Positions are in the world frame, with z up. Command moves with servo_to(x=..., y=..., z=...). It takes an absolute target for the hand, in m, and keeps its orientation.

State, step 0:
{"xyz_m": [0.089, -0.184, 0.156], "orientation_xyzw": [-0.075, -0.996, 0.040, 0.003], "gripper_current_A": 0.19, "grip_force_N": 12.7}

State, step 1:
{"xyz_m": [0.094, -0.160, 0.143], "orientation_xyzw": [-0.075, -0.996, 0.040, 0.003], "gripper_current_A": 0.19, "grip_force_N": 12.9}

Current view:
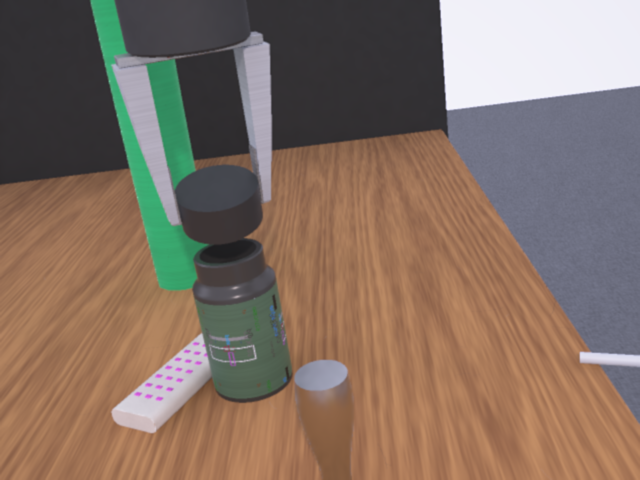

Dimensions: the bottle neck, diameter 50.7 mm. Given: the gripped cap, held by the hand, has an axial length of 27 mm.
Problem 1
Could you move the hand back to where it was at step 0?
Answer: servo_to(x=0.089, y=-0.184, z=0.156)
